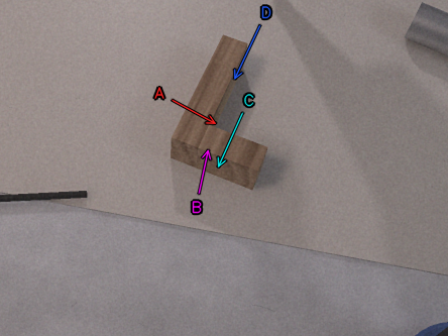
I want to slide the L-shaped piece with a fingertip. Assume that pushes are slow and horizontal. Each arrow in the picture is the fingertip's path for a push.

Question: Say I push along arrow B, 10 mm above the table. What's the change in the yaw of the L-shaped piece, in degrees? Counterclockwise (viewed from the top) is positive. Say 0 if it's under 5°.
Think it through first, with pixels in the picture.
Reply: The push goes from (198, 193) to (208, 150).
In the picture, it goes mostly up.
The center of mass is at (216, 116). Projected to the push's height, it's at (215, 120).
The push's line passes through the center of mass.
Pushing up, through the center of mass, slides it with almost no turn.
Answer: 0
